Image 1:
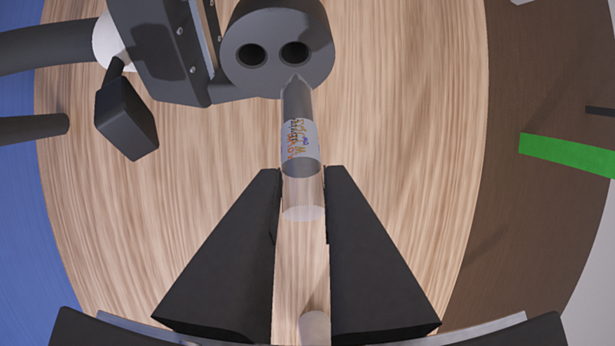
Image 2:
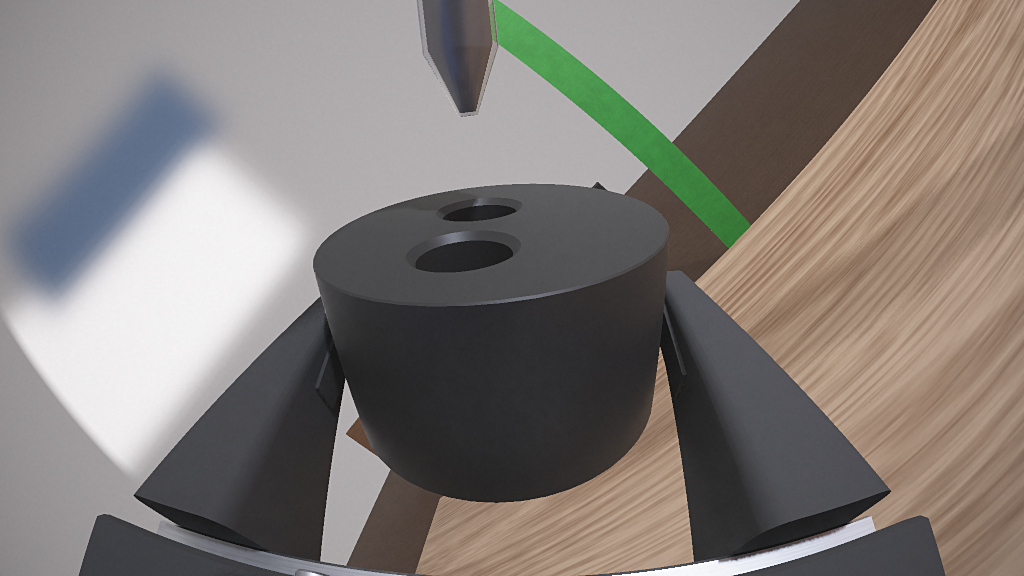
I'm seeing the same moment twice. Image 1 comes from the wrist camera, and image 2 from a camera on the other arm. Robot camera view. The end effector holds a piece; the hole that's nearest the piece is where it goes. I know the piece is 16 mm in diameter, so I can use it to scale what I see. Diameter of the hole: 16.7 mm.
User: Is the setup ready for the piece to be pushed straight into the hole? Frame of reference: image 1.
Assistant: Yes. It's lined up and straight, so push it straight in.
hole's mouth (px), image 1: x=295, y=54
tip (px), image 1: x=295, y=75
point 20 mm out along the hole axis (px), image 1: x=295, y=75
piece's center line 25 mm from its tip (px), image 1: x=297, y=107
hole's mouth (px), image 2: x=478, y=208
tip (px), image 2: x=468, y=115
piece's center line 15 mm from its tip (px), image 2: x=460, y=47
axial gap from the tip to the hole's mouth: 21 mm
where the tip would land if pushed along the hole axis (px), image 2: x=477, y=208
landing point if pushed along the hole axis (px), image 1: x=295, y=54
